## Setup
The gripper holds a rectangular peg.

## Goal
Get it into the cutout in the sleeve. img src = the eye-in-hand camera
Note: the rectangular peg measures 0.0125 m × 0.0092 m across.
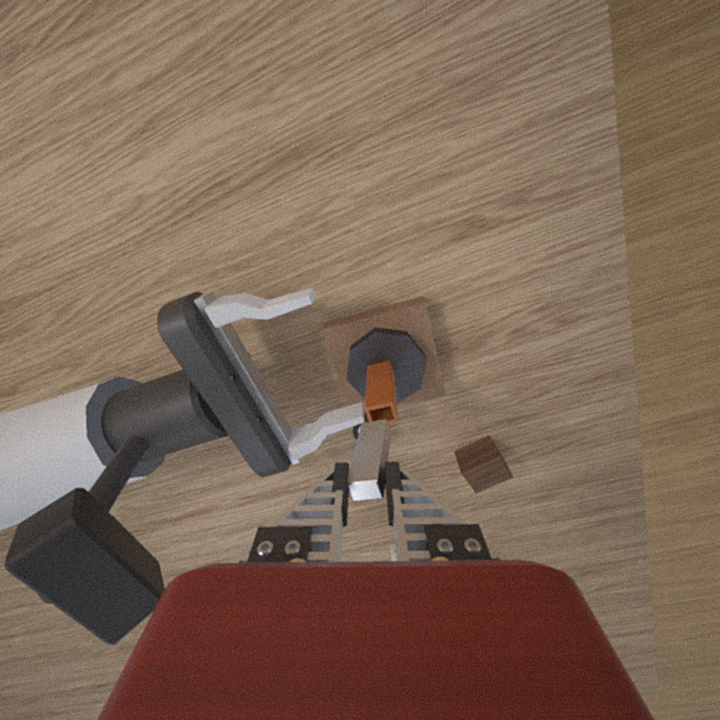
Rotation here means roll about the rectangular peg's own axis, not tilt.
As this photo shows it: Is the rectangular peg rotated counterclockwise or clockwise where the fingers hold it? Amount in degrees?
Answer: 15.6° counterclockwise

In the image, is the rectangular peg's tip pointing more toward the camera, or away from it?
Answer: away
